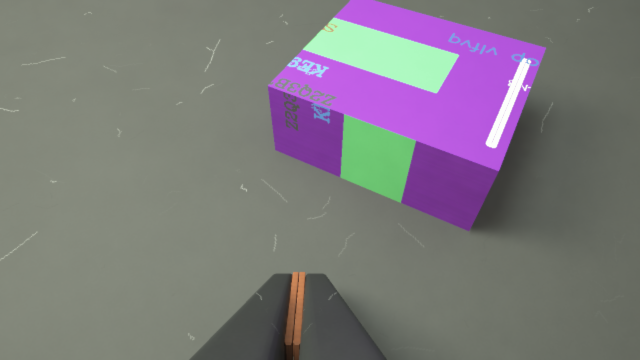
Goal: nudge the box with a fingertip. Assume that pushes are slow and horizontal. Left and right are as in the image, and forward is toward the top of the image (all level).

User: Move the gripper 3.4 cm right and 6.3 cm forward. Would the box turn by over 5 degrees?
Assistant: No
